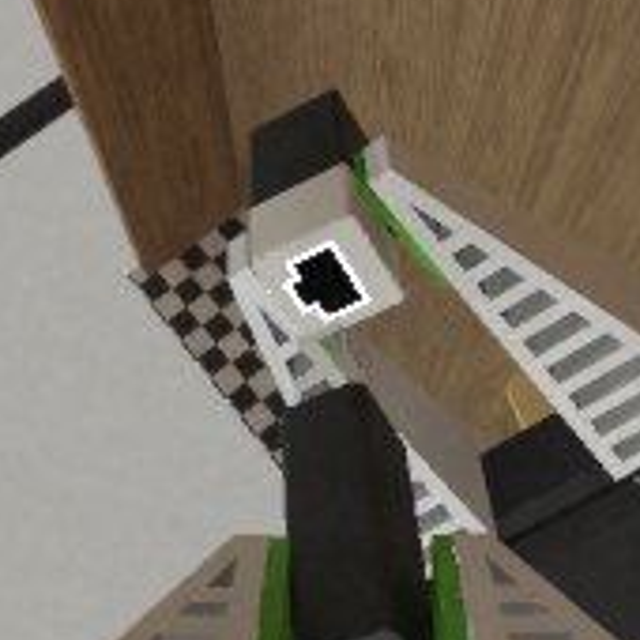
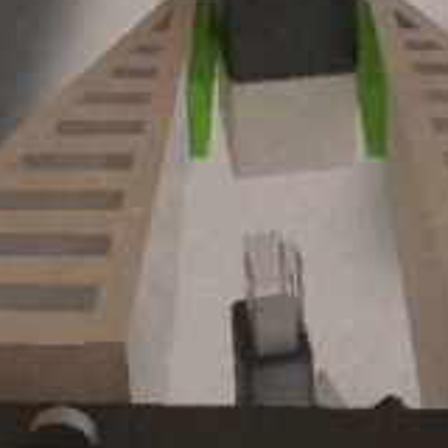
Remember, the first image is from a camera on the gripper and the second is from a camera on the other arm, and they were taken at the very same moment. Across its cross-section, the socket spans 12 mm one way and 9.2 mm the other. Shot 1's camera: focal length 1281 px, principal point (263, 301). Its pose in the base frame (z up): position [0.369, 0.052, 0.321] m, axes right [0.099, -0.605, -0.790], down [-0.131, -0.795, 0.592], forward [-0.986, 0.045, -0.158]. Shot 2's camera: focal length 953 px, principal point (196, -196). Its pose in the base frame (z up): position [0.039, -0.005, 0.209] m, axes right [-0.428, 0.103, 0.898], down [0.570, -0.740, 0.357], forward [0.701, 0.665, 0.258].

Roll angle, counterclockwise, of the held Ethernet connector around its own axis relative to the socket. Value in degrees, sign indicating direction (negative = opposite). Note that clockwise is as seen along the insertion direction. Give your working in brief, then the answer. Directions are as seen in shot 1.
Across its tip, its midline runs from (307, 369) to (364, 346)
Matched to the socket, that would run from (308, 370) to (363, 345)
So it's rolled about 2° clockwise
So: -2
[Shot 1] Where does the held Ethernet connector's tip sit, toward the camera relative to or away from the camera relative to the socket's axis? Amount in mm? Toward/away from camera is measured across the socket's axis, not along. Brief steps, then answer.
Shot 1: tip at (335, 358), socket at (328, 282)
Shot 2: tip at (267, 255), socket at (285, 134)
Let g be the gap along the axis, d the offset away from shot 1's camera, and s the offset to the right in shot 1
s ≈ 0.0 mm
In shot 1 it looks 10.7 mm out along the axis: 0.58 g + 0.82 d = 10.7
In shot 2 it looks 19.5 mm out along the axis: 0.81 g + 0.49 d + 0.32 s = 19.5
Solving: g = 28.3 mm, d = -7.0 mm
So: toward, 7.0 mm
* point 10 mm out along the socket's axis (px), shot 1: (331, 319)
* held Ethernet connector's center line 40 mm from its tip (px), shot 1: (359, 577)
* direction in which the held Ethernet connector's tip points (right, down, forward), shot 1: [-0.02, -0.60, 0.80]
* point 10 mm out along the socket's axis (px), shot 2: (287, 188)
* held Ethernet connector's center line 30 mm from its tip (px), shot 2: (273, 395)
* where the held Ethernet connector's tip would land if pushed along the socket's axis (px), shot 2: (261, 112)
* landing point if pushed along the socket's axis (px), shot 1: (325, 247)
